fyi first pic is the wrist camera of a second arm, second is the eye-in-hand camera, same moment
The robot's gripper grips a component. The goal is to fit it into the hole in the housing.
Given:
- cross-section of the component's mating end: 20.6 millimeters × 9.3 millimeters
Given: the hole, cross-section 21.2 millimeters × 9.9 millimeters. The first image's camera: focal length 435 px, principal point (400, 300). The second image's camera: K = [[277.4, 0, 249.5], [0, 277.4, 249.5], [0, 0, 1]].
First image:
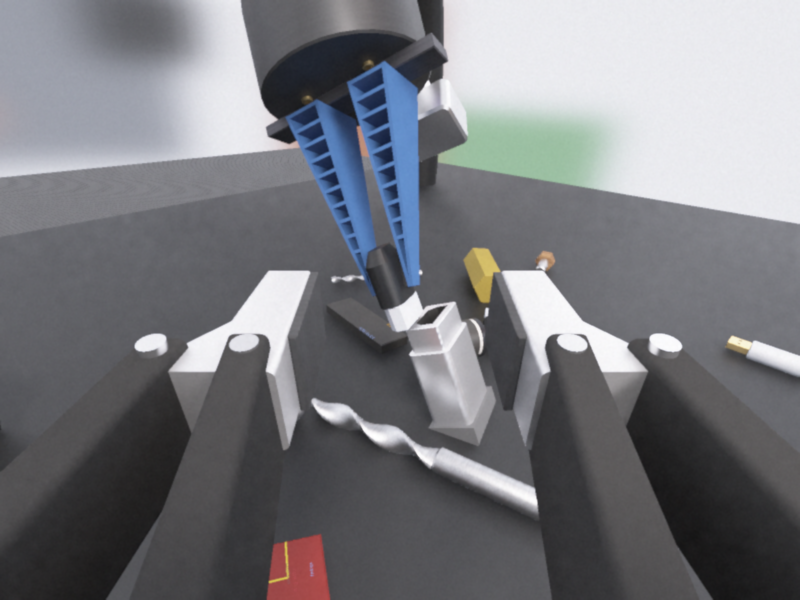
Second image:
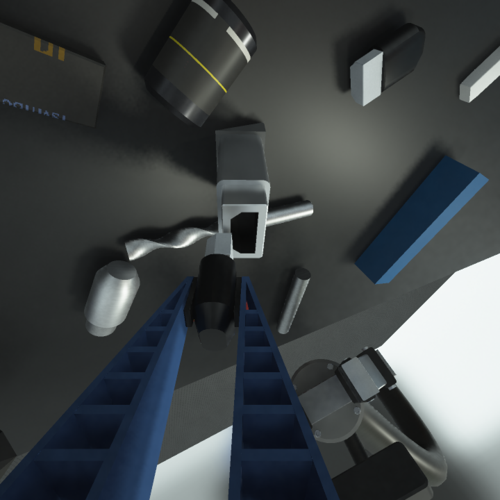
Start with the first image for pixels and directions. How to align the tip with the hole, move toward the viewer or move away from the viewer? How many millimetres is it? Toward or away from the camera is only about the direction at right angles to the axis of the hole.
3.1 mm away
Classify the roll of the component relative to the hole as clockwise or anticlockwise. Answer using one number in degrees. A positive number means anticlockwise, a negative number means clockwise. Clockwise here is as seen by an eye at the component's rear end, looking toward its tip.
3
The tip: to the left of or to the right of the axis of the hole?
left
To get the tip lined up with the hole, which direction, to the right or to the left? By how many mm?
11.7 mm right
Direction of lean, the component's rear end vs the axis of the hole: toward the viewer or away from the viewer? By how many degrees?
2° away
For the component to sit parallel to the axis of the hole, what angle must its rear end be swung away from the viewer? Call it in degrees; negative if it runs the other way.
-2
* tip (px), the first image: (407, 322)
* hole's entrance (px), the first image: (431, 315)
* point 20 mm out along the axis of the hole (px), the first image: (418, 275)
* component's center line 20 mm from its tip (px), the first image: (392, 282)
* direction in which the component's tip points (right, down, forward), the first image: [0.34, 0.91, 0.23]
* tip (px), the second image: (221, 252)
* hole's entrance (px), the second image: (243, 234)
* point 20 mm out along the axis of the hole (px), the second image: (246, 276)
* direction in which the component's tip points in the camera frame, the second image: [-0.01, -0.71, 0.71]
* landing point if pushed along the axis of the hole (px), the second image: (221, 249)
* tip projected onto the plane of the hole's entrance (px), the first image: (408, 325)
